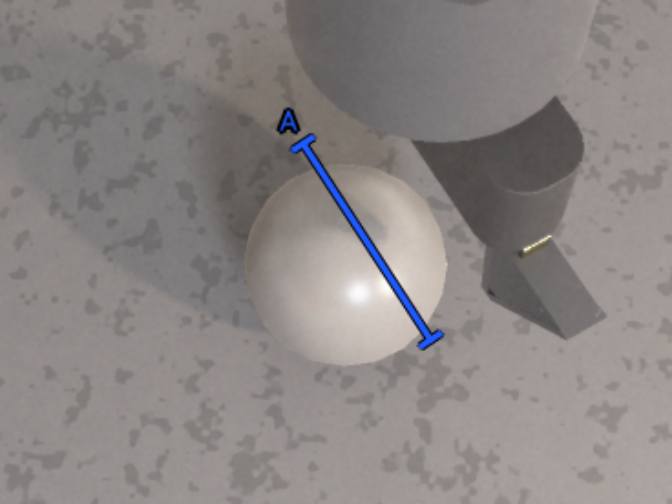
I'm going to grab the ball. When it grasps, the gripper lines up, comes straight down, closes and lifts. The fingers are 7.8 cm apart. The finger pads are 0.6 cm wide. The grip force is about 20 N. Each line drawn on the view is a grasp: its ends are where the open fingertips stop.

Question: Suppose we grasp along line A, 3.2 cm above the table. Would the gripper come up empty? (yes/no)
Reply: no
